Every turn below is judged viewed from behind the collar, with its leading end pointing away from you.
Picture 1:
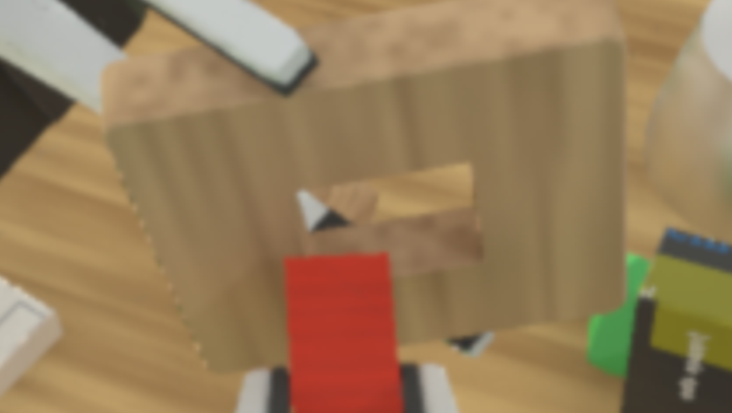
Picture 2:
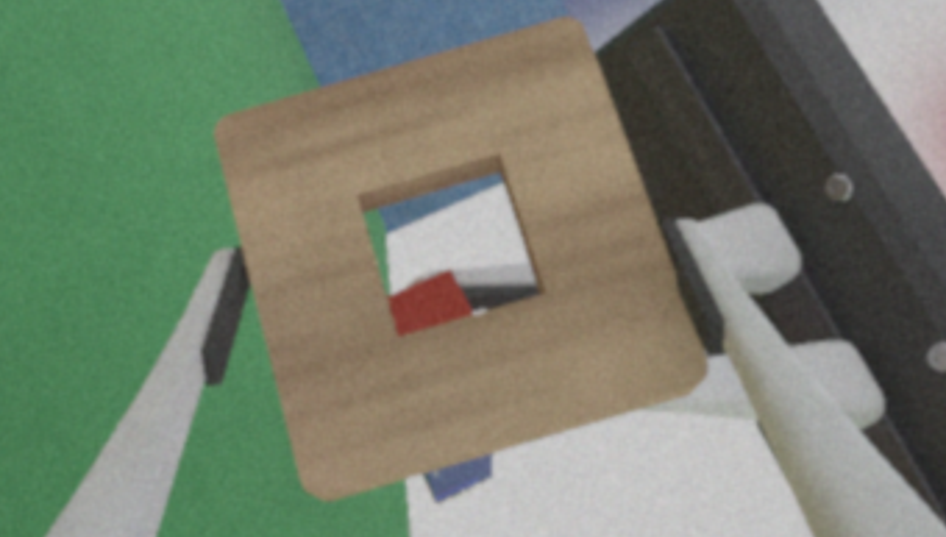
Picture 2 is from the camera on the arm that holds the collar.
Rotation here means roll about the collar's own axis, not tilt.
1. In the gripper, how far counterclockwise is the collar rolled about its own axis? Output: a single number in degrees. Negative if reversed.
12.9
